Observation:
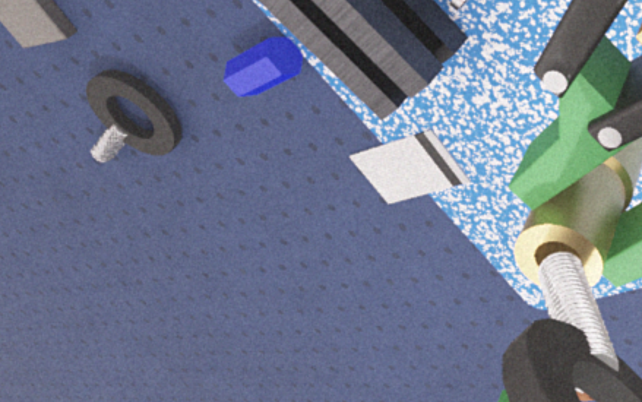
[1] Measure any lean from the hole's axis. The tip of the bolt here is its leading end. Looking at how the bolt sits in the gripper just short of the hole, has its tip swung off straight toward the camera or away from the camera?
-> Its tip has swung 17° away from the camera.

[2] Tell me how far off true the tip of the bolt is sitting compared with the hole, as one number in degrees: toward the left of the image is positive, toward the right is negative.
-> 20°

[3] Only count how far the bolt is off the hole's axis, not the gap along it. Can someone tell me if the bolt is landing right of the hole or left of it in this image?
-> It's landing right of it.

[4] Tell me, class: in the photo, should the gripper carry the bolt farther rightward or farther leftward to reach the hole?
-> It should carry it farther leftward.

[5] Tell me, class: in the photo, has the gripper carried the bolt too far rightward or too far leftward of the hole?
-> It has carried it too far rightward.
